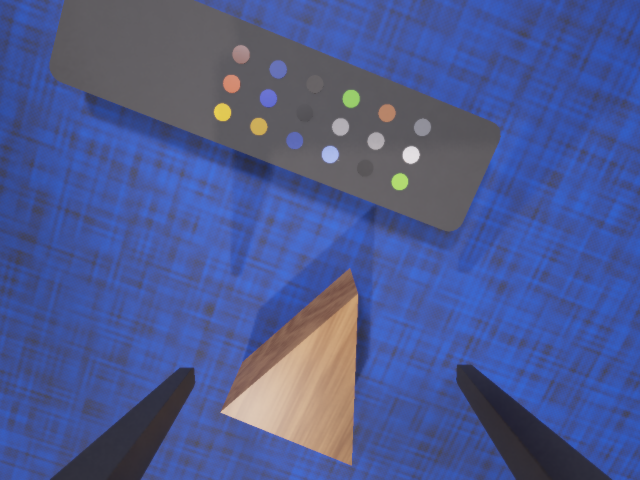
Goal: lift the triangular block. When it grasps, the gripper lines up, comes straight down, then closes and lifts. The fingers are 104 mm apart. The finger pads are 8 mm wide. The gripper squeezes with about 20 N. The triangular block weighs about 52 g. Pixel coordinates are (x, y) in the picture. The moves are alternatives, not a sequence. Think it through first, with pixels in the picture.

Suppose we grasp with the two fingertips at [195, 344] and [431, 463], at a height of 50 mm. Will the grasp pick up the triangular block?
Way in: clear.
Between the pads: nothing. They close 8 mm short of it.
Answer: No.

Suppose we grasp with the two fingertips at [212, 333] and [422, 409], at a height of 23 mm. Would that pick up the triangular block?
Way in: clear.
The fingers overlap it by 18 mm from their tips.
Width at the pads: 42 mm
Once gripped, the pads press on it about 25° from head-on.
Weight: about 52 g
Center of mass: [311, 367], 0 mm horizontally from the middle of where it's gripped
The pads can hold that.
Answer: Yes

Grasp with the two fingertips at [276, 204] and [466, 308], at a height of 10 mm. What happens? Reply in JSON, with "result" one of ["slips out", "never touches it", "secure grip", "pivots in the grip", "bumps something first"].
Way in: clear.
Between the pads: nothing. They close 7 mm to the side of it.
Answer: {"result": "never touches it"}
